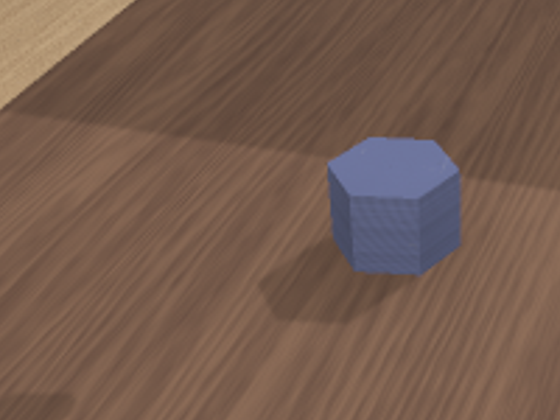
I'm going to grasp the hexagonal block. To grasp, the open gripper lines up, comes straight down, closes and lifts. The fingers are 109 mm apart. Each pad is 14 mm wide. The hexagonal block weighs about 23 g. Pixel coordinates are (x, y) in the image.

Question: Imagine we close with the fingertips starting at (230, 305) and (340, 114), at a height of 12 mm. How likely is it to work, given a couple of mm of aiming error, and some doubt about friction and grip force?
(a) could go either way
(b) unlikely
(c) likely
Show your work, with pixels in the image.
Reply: Way in: clear.
Between the pads: nothing. They close 5 mm to the side of it.
Answer: b
